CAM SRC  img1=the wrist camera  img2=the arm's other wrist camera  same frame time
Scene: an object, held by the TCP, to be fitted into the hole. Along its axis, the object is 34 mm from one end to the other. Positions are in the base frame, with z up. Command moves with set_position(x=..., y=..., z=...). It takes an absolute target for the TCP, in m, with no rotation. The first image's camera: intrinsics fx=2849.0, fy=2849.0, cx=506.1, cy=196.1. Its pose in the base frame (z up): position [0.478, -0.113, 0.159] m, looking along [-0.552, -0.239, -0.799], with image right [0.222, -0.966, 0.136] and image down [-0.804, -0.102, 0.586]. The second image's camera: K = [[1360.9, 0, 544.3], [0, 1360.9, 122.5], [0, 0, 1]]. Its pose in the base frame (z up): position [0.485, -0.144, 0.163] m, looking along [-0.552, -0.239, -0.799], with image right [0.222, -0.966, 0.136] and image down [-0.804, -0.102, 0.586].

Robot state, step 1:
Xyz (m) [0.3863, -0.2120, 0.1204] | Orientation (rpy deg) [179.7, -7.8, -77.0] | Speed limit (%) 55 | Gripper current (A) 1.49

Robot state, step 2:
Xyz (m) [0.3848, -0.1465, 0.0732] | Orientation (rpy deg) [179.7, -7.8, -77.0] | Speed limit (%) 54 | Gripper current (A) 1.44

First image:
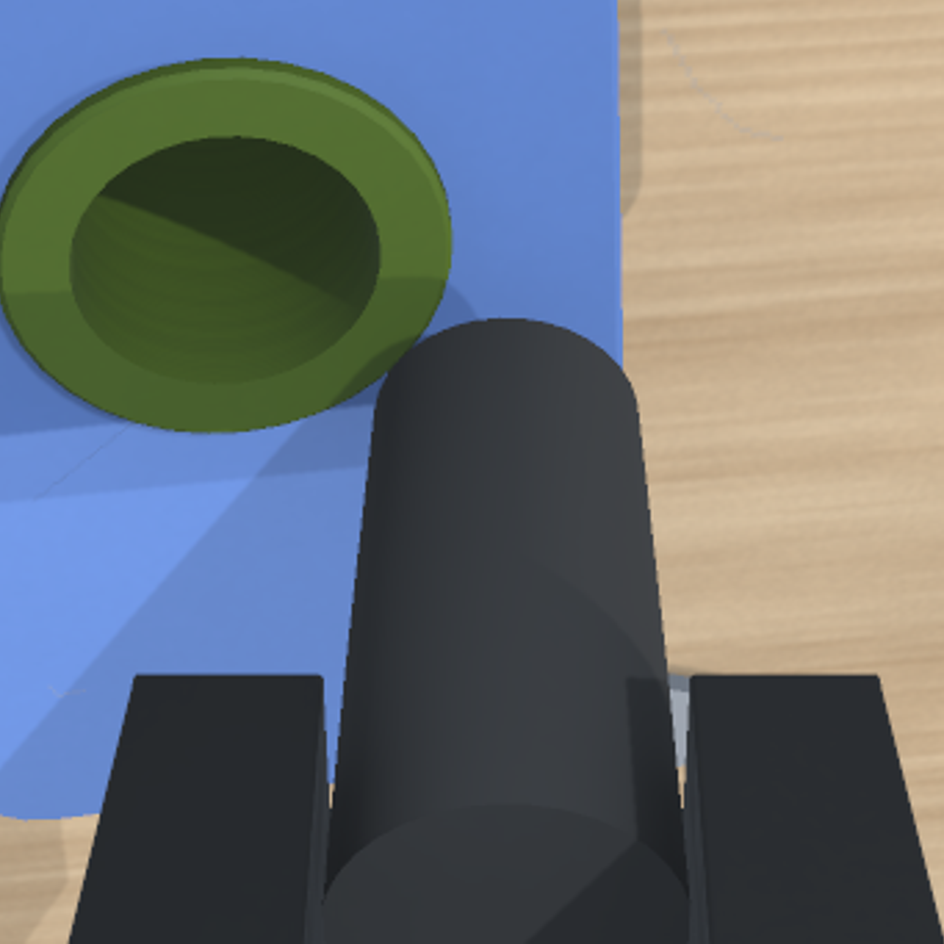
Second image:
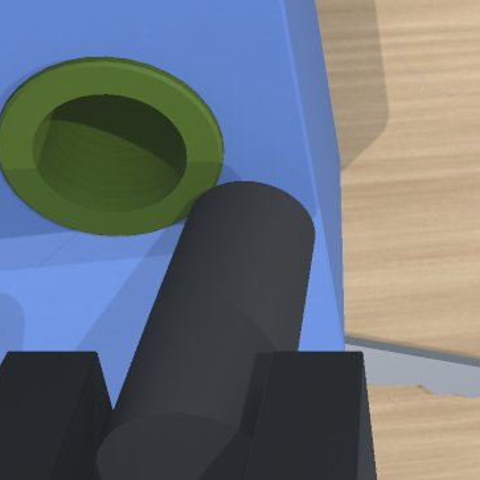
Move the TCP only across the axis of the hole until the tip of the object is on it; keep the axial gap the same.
set_position(x=0.3904, y=-0.1309, z=0.0732)
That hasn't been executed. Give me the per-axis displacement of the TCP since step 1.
[-0.0015, 0.0655, -0.0472]
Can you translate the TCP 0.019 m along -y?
set_position(x=0.3848, y=-0.1655, z=0.0732)
